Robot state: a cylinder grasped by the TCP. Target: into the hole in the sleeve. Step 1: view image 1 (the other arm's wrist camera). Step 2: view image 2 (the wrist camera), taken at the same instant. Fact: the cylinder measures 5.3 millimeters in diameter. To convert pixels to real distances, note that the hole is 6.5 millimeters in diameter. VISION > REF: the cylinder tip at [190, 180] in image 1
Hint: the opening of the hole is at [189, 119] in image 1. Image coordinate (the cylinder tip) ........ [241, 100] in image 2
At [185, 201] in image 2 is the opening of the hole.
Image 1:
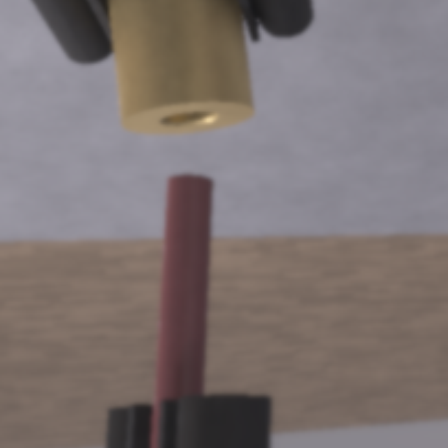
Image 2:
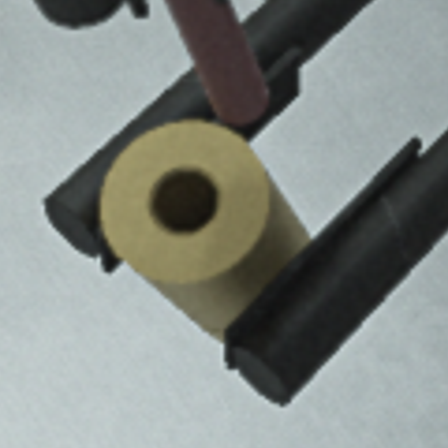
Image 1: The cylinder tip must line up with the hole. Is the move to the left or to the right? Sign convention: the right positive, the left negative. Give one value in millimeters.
0.7

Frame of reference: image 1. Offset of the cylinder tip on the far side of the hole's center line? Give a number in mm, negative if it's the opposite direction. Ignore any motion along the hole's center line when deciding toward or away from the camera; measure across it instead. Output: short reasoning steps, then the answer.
Image 1: leading end at [190, 180], hole at [189, 119]
Image 2: leading end at [241, 100], hole at [185, 201]
Let g be the gap along the axis, d the offset away from image 1's camera, and s the offset to the right in image 1
s ≈ -0.7 mm
In image 1 it looks 7.2 mm out along the axis: 0.97 g + 0.23 d = 7.2
In image 2 it looks 10.1 mm across the axis (right is positive): -1.0 d = 10.1
Solving: g = 9.8 mm, d = -10.1 mm
Answer: -10.1

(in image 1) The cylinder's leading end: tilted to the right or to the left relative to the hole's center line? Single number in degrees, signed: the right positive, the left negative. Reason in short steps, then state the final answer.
Leading end at [190, 180]
20 mm back along its center line: [181, 352]
If it were straight, that would be at [209, 351]
The difference has a component of 27.5 px to the left
At about 9.28 px/mm, that's 27.5 / 9.28 = 3.0 mm
Its tail end leans asin(3.0 / 20) = 9° that way, so its leading end points to the right
Answer: 9

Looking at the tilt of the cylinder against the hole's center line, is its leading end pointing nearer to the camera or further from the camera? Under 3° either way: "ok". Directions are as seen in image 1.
Further
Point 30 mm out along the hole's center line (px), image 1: [215, 353]
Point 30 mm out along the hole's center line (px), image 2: [103, 108]
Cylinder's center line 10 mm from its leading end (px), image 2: [218, 47]
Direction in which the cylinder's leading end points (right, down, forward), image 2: [-0.01, 0.47, 0.88]
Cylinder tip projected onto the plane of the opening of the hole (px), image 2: [260, 130]
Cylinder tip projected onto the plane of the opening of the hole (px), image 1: [181, 100]
